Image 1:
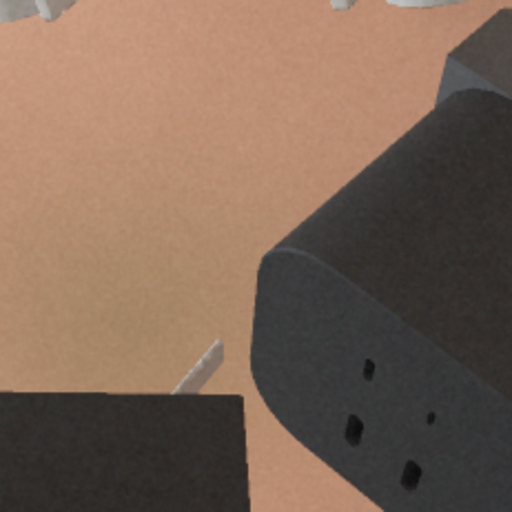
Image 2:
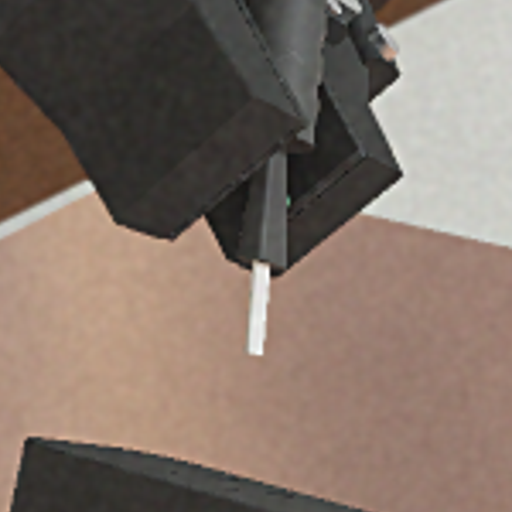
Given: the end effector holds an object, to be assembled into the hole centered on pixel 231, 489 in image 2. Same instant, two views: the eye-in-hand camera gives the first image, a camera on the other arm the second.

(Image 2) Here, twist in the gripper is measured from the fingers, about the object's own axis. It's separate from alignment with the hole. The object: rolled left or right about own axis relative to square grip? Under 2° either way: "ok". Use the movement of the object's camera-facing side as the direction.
Right
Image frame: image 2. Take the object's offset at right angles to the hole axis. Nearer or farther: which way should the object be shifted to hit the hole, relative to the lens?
Farther
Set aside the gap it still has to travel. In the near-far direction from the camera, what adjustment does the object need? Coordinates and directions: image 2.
Move it farther from the camera.
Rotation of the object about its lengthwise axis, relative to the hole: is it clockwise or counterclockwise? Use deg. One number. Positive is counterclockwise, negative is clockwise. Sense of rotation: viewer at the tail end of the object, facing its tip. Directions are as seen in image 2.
+3
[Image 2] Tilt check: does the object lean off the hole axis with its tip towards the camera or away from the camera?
Towards
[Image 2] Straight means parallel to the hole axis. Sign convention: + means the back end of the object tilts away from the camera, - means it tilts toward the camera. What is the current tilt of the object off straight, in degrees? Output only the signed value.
+3
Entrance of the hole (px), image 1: (368, 370)
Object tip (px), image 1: (220, 350)
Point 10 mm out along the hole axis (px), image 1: (307, 427)
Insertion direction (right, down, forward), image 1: [0.71, -0.65, 0.27]
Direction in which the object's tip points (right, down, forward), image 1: [0.60, -0.72, 0.33]
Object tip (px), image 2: (253, 354)
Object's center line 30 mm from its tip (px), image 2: (278, 84)
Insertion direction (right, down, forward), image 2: [-0.23, 0.96, 0.12]
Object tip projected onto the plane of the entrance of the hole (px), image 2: (219, 498)
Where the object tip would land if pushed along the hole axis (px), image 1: (335, 249)
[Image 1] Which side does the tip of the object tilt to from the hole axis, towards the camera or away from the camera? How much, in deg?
Away, 4°
